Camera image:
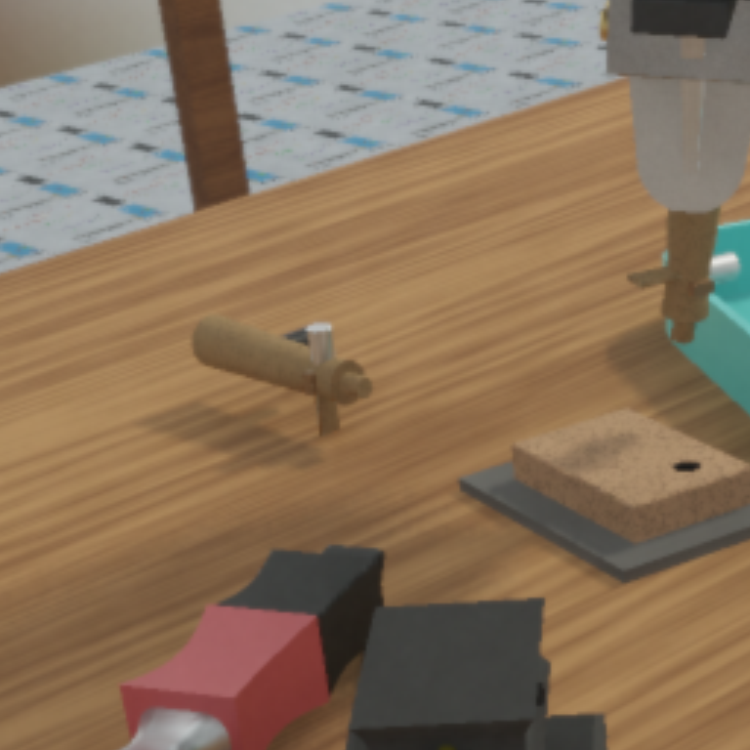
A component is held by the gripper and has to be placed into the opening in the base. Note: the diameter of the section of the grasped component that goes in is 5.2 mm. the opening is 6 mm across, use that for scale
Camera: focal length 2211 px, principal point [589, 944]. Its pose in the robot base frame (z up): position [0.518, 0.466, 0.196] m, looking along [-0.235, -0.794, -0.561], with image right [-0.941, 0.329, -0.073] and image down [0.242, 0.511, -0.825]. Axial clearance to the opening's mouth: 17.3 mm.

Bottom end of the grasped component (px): [682, 338]
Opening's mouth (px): [687, 466]
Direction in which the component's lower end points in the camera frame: [-0.06, 0.77, 0.63]
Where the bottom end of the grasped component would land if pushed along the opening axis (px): [686, 413]
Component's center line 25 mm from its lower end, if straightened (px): [676, 226]
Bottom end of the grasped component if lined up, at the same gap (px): [683, 389]
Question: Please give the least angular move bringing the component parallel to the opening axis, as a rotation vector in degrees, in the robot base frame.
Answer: [7, 5, 0]
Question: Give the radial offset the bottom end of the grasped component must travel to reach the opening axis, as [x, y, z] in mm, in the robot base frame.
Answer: [11.3, 29.3, 0.0]
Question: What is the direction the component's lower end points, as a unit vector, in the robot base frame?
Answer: [0.09, -0.13, -0.99]
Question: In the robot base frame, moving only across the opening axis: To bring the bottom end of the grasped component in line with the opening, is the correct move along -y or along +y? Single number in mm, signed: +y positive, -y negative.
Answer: 29
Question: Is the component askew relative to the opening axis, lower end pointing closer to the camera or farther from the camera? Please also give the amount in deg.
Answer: Farther, 5 deg
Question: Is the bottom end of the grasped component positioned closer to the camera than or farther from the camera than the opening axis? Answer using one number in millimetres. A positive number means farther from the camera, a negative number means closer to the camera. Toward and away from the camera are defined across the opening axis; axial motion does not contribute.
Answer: 31
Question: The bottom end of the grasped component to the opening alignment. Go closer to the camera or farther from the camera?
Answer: Closer
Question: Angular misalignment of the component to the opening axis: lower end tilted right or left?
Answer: Left
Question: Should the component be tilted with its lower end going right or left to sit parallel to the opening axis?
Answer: Right
